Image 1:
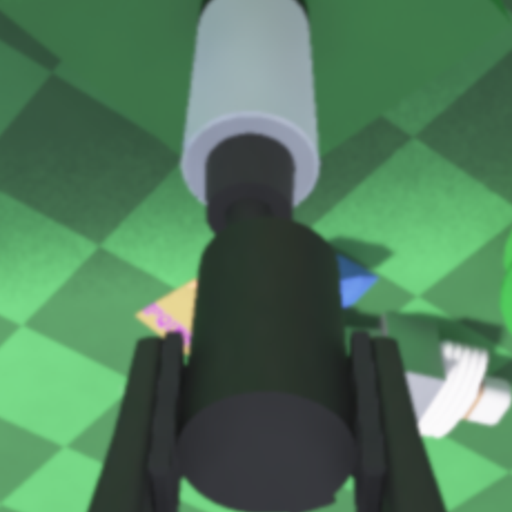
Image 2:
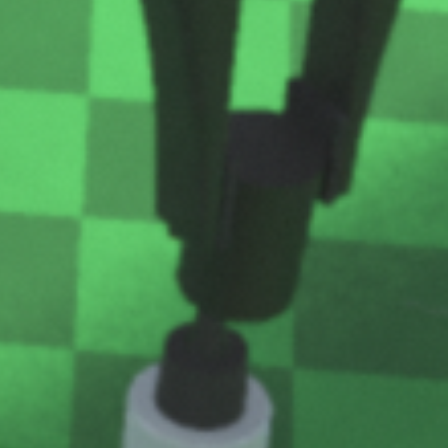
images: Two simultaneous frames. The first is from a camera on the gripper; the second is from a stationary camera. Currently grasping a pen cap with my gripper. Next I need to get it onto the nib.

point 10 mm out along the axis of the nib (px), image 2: (216, 261)
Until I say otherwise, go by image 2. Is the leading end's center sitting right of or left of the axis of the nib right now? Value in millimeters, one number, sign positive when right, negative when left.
+3.3
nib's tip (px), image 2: (210, 310)
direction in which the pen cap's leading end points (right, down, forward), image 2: [-0.09, 0.78, 0.62]
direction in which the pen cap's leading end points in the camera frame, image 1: [0.01, -0.44, 0.90]
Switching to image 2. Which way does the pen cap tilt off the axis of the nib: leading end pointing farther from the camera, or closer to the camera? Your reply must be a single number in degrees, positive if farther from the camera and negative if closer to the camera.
+3
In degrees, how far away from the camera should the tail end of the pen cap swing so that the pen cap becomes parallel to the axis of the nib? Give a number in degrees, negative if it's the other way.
+3
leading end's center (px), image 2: (234, 284)
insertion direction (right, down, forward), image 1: [0.00, -0.51, 0.86]
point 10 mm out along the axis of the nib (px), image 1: (247, 302)
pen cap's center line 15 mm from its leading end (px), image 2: (250, 213)
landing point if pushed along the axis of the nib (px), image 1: (268, 210)
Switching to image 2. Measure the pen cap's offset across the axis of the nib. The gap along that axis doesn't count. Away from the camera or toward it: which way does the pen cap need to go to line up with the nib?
away
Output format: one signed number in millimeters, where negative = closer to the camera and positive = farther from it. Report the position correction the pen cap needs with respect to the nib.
8.1
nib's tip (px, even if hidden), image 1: (248, 251)
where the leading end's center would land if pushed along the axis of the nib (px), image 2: (227, 343)
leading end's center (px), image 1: (268, 272)
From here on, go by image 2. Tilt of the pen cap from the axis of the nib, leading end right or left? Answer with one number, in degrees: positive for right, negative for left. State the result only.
-4
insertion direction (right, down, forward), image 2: [-0.03, 0.82, 0.57]
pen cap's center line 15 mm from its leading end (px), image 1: (267, 357)
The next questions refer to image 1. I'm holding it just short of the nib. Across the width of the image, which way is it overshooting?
To the right.
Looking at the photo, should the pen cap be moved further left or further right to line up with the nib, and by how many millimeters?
Further left, 3.0 mm
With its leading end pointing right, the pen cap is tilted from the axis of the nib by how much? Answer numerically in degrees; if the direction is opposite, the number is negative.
+1
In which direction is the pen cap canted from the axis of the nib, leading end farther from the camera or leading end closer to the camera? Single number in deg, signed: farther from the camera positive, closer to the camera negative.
+5
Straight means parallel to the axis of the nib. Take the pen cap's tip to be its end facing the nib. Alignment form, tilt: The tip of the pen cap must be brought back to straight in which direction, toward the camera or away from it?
The tip must be brought back 5° toward the camera.
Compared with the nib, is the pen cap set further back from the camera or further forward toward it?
Further forward
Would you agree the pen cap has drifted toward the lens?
Yes
